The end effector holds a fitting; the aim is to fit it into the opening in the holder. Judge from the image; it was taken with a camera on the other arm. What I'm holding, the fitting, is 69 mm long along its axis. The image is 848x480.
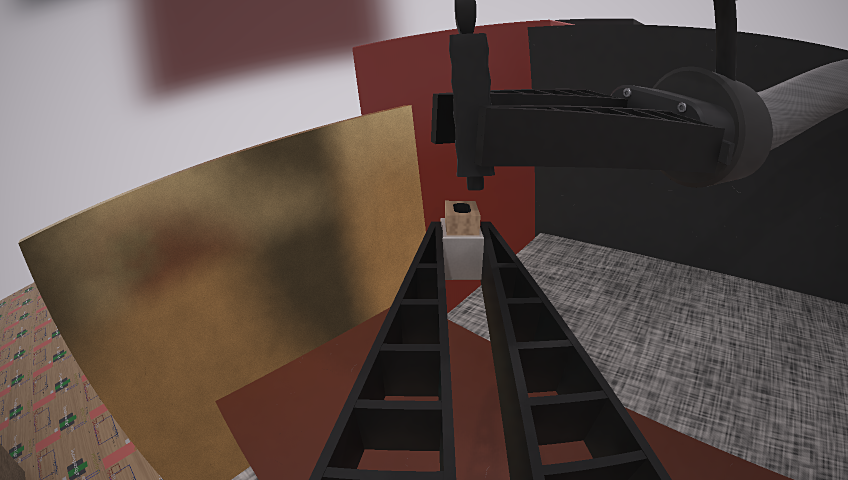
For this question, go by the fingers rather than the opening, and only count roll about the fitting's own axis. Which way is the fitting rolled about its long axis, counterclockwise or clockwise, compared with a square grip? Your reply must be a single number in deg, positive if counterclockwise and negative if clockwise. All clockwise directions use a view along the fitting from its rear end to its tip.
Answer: -31

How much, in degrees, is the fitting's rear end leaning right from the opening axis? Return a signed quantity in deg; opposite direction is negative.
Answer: -4

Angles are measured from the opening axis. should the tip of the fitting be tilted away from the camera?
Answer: yes

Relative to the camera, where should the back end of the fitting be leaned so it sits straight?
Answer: Toward the camera

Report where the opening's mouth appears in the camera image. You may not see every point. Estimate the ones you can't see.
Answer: [461, 207]

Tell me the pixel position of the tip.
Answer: [475, 187]

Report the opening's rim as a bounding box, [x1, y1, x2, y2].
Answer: [453, 203, 471, 212]

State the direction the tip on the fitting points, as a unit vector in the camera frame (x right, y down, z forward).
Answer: [0.07, 0.94, 0.33]

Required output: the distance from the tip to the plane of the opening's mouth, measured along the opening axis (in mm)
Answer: 7.6 mm

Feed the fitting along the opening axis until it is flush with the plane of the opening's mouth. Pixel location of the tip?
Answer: [474, 208]

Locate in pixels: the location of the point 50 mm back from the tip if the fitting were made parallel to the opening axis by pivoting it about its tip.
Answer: [479, 38]
